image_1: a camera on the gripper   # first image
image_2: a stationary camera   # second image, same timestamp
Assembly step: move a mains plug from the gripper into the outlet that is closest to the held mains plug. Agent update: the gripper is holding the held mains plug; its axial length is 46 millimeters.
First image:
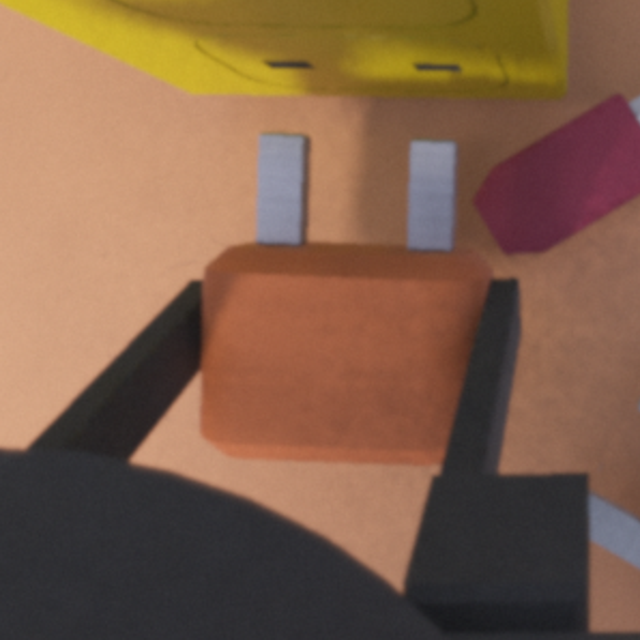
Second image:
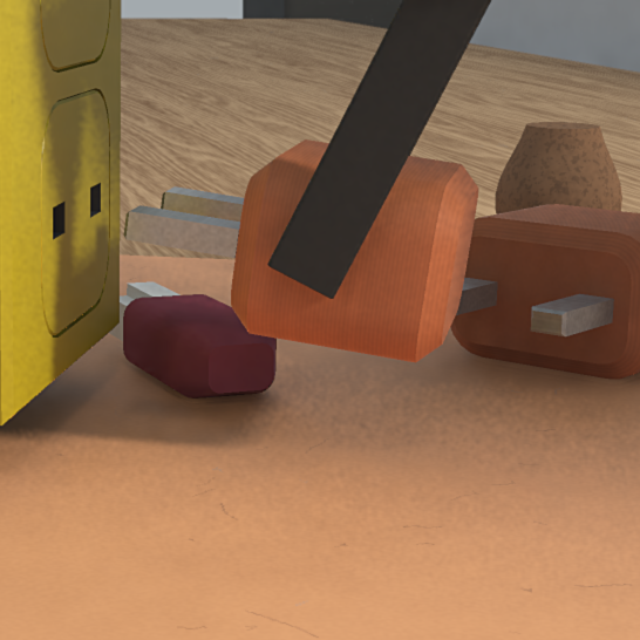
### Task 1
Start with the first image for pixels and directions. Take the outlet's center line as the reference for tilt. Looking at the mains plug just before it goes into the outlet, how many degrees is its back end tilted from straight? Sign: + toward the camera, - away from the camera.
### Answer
-7°
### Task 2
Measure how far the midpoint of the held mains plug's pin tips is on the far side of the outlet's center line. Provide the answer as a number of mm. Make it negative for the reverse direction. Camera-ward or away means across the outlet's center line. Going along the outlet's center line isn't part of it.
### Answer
-0.2
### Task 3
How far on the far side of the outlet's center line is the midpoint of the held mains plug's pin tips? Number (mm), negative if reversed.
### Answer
-0.2
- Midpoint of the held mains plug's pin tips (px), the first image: [360, 136]
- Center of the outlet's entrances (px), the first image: [363, 66]
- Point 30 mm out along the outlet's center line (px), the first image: [356, 268]
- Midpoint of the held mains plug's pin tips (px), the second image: [148, 211]
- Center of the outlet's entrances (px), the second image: [77, 209]
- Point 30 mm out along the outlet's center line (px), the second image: [280, 218]
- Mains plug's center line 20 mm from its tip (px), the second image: [282, 233]
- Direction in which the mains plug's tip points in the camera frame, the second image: [-0.97, -0.18, 0.18]
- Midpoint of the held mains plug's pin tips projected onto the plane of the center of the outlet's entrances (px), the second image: [77, 208]
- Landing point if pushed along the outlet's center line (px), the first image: [362, 66]
